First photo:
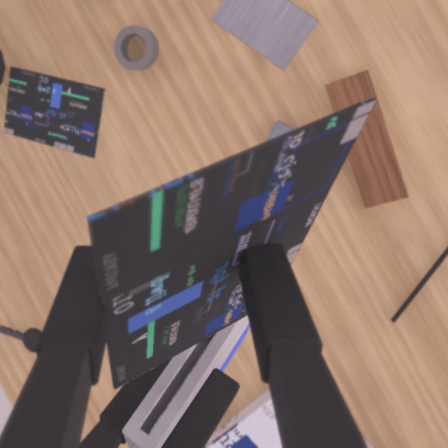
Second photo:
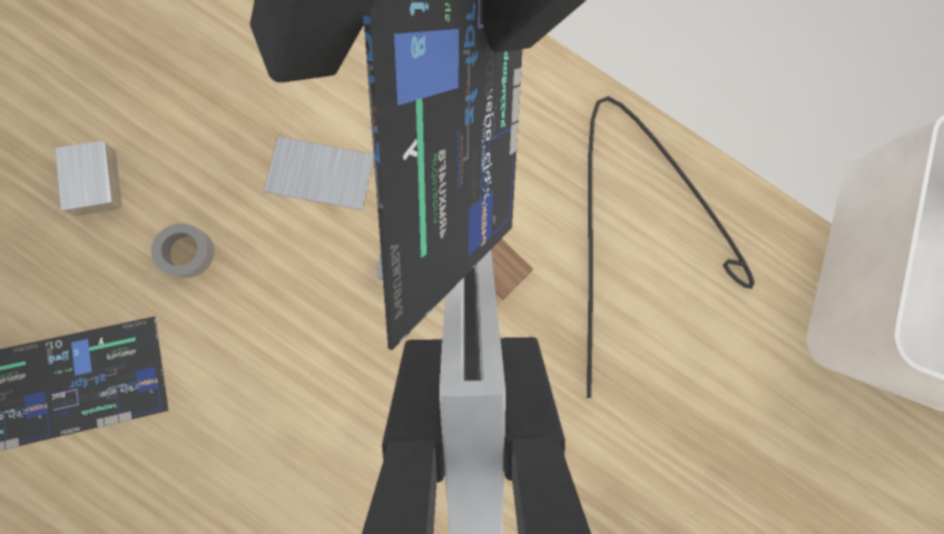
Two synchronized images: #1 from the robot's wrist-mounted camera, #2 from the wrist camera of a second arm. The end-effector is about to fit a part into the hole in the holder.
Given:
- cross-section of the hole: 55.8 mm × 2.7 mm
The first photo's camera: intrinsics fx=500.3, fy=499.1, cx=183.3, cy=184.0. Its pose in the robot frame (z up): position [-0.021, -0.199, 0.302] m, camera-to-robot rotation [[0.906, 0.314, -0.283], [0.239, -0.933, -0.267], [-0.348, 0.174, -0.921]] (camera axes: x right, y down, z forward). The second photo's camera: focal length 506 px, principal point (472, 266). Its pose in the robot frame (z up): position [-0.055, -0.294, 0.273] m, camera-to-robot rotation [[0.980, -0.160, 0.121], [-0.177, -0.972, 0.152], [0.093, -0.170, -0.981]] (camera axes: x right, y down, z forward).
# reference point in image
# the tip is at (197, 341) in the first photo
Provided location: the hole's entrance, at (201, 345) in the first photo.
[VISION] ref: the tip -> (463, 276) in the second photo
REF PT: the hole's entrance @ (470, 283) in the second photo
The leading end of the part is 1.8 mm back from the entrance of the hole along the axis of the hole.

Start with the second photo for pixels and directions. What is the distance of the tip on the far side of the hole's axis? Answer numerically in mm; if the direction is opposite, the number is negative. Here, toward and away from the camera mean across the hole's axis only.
0

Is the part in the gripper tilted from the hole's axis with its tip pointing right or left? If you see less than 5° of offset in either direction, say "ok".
ok

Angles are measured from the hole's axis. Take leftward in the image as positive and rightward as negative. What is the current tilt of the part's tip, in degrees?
2.0°

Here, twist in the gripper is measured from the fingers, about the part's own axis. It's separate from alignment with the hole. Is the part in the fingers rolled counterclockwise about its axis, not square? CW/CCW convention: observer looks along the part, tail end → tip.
yes

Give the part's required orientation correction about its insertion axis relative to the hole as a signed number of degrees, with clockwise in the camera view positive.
-25.1°

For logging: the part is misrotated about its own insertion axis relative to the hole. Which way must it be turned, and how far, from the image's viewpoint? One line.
counterclockwise 25.1 degrees
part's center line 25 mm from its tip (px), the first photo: (207, 307)
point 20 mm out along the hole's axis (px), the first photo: (205, 321)
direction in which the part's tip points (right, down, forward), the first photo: [-0.07, 0.60, 0.80]
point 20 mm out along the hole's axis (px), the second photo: (467, 189)
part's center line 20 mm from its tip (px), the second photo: (464, 179)
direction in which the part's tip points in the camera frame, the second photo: [-0.02, 0.89, 0.46]
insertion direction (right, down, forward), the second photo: [0.02, 0.87, 0.50]
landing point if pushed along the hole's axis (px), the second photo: (463, 283)
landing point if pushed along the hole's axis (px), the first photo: (197, 343)

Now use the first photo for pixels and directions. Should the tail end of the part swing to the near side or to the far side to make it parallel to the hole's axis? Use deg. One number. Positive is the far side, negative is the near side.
-1.2

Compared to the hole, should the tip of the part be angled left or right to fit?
Right.
